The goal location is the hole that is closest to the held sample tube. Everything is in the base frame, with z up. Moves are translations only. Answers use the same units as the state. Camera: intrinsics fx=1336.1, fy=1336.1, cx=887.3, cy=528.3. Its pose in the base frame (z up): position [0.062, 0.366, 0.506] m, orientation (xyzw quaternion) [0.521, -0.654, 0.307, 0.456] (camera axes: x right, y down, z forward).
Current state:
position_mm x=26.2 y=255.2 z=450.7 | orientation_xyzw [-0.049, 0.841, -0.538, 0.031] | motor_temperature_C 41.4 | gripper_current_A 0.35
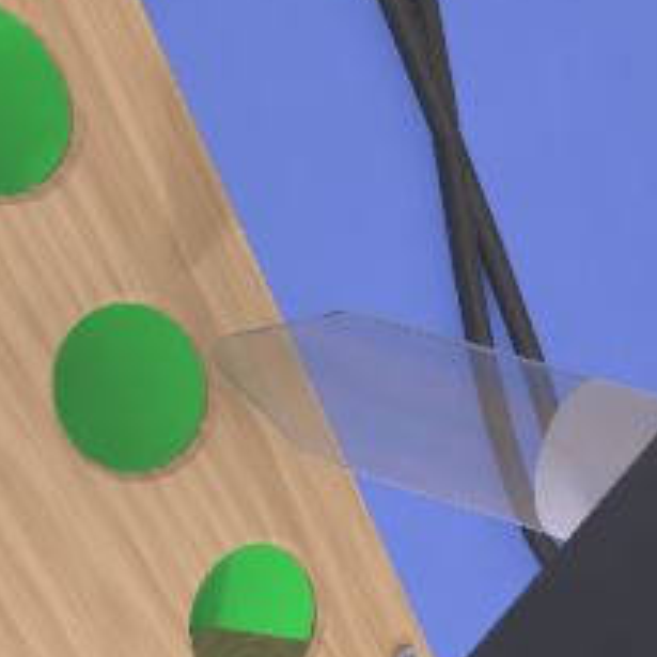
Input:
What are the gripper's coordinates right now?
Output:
x=26.2 y=255.2 z=450.7
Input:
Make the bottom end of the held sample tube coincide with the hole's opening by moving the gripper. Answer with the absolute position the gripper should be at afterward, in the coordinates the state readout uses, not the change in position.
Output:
x=22.8 y=259.9 z=442.2
